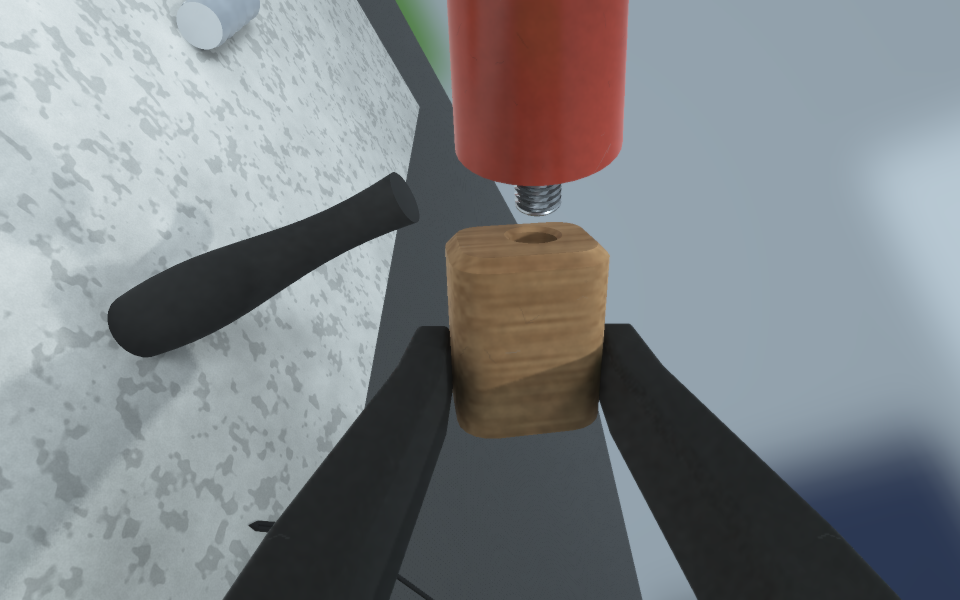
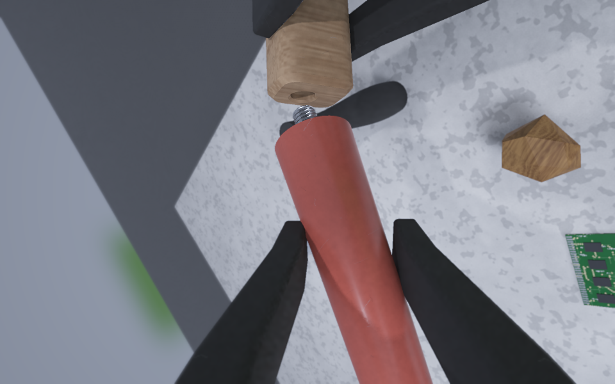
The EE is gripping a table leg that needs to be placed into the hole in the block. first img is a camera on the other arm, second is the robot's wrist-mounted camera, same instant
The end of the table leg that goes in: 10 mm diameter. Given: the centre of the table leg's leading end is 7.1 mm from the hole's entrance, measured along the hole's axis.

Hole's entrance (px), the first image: [532, 234]
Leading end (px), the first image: [537, 203]
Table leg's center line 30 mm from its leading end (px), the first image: [536, 58]
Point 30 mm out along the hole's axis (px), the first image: [535, 86]
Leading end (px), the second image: [303, 112]
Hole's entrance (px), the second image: [302, 97]
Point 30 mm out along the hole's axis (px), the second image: [305, 166]
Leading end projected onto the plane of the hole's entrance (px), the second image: [302, 96]
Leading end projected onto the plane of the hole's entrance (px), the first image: [537, 236]
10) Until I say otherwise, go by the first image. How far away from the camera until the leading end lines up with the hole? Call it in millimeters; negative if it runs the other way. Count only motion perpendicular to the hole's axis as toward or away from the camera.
1.2
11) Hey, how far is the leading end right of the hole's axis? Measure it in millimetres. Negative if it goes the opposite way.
0.9
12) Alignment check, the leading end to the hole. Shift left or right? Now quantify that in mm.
Left, 0.9 mm
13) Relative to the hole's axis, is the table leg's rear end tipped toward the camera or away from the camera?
Toward
